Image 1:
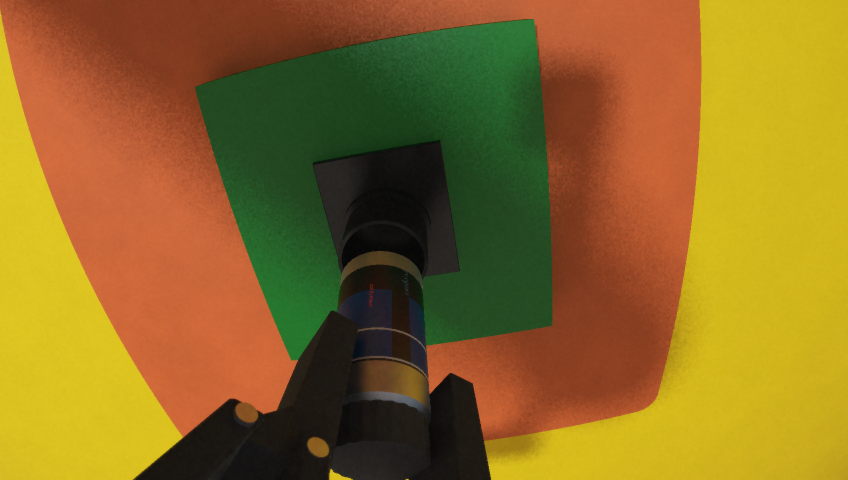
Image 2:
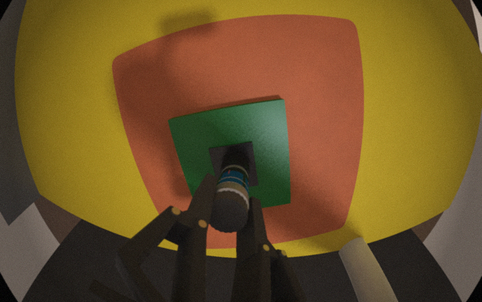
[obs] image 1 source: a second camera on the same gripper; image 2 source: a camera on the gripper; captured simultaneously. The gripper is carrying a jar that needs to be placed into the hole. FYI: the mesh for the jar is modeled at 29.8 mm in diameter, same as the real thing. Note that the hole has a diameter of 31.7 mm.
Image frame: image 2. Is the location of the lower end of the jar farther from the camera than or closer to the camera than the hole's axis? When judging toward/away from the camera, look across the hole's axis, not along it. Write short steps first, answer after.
Image 2: leading end at (234, 177), hole at (234, 177)
Image 1: leading end at (381, 278), hole at (382, 261)
Let g be the gap along the axis, d the offset away from image 2's camera, and s the offset to the right in image 2
s ≈ -0.1 mm
In image 2 it looks 0.7 mm out along the axis: 0.52 g + 0.86 d = 0.7
In image 1 it looks 6.4 mm out along the axis: 0.51 g - 0.86 d + 0.05 s = 6.4
Solving: g = 6.9 mm, d = -3.4 mm
=> Closer
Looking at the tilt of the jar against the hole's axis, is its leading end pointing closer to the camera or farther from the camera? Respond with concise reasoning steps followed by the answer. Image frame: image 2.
If it were straight, the jar would be seen about 31° from end-on
It's seen about 21° from end-on
Its tail end leans 31 - 21 = 10° closer to the camera, so its leading end points farther from the camera
=> Farther
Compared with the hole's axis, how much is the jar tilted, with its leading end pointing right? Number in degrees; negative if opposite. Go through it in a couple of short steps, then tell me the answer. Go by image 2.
Leading end at (234, 177)
50 mm back along its center line: (229, 200)
If it were straight, that would be at (231, 209)
The difference has a component of 2.9 px left
At about 1.27 px/mm, that's 2.9 / 1.27 = 2.3 mm
Its tail end leans asin(2.3 / 50) = 3° that way, so its leading end points right
=> 3
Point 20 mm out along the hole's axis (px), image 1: (379, 291)
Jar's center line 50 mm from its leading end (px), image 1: (378, 393)
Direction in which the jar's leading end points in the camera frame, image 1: [-0.05, -0.61, 0.79]
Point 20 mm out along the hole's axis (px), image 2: (233, 187)
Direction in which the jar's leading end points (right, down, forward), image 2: [0.03, -0.18, 0.98]
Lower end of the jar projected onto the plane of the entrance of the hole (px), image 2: (234, 174)
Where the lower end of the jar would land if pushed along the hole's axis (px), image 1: (382, 269)
